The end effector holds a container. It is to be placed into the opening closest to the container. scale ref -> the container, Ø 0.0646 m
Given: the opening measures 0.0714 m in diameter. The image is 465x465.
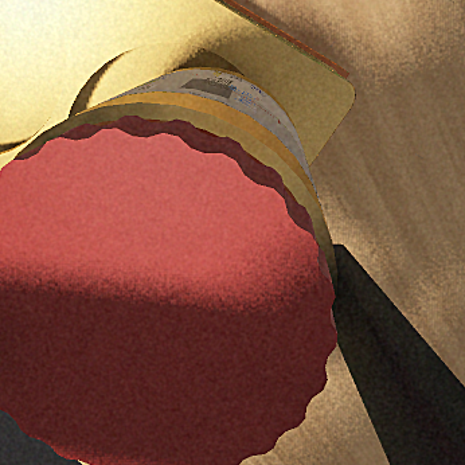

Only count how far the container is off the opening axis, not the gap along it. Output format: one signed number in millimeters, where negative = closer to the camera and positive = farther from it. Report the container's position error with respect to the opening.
2.3

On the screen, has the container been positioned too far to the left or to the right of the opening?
It has been positioned too far to the right.

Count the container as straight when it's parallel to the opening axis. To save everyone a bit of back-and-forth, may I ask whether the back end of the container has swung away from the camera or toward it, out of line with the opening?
Toward

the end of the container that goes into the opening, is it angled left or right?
right
